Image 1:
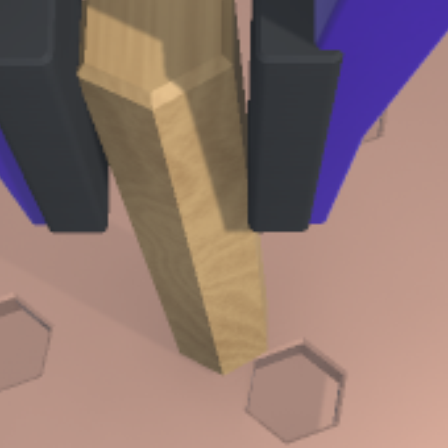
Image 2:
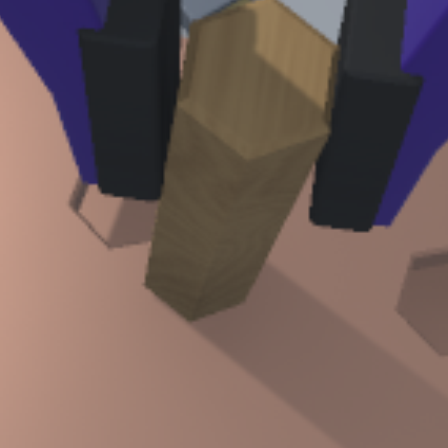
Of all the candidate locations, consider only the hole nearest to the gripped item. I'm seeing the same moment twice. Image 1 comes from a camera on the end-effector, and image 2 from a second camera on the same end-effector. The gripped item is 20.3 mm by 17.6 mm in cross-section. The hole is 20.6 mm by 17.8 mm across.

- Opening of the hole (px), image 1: (294, 390)
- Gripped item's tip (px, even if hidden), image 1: (224, 330)
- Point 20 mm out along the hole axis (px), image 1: (300, 361)
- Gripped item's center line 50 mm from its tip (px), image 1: (193, 198)
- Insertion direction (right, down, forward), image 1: [0.04, 0.20, 0.98]
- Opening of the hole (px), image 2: (129, 193)
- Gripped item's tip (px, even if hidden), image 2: (198, 267)
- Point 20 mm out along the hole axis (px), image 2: (127, 145)
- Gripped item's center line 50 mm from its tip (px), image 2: (228, 175)
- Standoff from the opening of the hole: 1 mm
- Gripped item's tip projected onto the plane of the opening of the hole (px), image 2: (197, 269)
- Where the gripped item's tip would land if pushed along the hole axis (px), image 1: (224, 332)
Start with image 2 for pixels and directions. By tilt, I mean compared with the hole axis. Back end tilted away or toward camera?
toward
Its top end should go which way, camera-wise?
Away from the camera.
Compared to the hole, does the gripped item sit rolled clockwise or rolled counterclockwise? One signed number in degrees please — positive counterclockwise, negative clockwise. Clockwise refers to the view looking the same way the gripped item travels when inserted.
+9.8
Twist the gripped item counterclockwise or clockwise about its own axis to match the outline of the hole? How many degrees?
Clockwise, 9.8 deg
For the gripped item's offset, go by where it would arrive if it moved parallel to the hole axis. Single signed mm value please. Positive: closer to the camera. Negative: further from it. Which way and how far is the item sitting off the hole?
14
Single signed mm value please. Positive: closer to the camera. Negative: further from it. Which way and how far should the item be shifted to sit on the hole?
-14
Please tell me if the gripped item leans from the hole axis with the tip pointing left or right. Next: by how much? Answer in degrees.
Left, 3.1 deg
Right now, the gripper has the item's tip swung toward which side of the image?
Left
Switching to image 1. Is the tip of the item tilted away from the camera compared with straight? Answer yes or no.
no
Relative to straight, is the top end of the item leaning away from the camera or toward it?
It leans 4.3 degrees away from the camera.
